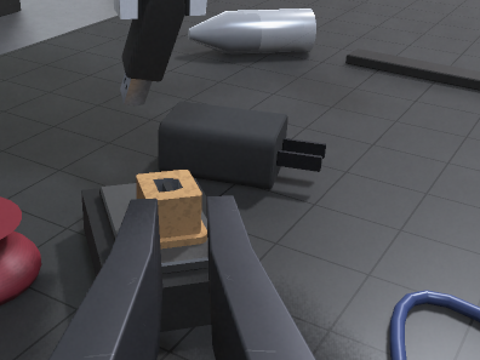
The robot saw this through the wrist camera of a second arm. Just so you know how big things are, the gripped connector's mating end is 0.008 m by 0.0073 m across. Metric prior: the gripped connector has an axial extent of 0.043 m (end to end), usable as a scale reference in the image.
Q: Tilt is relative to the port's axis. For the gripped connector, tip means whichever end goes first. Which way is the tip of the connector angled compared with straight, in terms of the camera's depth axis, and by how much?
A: Away from the camera, 18°
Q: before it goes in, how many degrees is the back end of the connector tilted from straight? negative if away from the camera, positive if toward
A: +18°
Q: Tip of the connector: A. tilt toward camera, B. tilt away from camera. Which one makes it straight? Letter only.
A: A
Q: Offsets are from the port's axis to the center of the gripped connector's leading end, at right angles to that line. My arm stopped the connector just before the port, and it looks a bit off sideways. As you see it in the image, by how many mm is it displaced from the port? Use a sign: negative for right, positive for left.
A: +11.0 mm
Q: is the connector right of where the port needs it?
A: no
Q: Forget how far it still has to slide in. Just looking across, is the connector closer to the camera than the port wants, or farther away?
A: farther away
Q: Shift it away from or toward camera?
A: Toward
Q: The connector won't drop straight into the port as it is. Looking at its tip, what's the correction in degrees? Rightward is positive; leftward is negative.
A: +15°
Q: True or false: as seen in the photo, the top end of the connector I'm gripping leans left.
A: False
